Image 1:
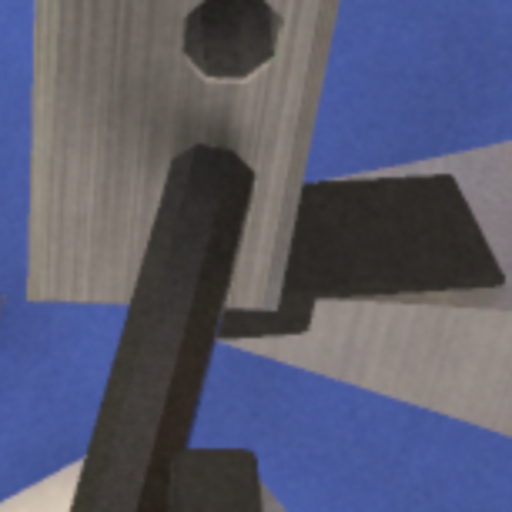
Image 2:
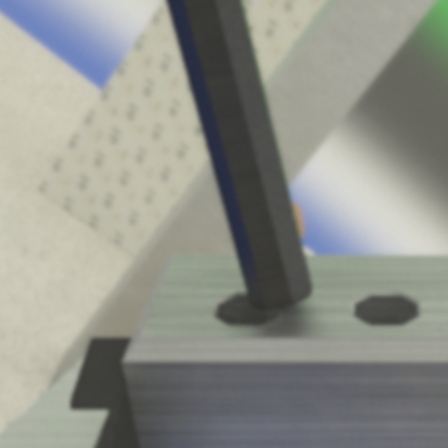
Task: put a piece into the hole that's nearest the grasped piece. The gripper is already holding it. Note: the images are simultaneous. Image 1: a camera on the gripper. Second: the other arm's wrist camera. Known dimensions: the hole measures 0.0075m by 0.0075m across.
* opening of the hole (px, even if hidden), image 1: (207, 206)
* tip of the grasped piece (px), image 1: (214, 173)
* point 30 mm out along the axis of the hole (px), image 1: (228, 449)
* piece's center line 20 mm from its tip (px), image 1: (163, 358)
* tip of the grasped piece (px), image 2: (283, 300)
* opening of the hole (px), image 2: (247, 308)
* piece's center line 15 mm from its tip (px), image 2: (248, 168)
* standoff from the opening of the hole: 1 mm
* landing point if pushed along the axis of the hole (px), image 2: (283, 308)
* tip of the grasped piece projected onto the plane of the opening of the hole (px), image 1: (213, 165)

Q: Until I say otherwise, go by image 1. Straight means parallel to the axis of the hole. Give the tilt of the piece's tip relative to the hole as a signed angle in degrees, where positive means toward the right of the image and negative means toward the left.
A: +15.6°

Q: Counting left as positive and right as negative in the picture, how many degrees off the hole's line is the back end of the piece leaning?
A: 15.6°

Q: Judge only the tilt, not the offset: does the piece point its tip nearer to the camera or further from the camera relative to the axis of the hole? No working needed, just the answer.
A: nearer

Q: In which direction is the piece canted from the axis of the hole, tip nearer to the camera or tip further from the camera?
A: nearer

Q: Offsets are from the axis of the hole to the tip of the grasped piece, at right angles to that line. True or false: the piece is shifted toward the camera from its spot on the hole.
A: True

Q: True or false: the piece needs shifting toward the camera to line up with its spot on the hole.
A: False

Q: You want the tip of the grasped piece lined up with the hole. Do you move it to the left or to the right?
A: left

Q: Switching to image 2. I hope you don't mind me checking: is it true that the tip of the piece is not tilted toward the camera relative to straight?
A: No

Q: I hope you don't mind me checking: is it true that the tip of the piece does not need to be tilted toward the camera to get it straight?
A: Yes
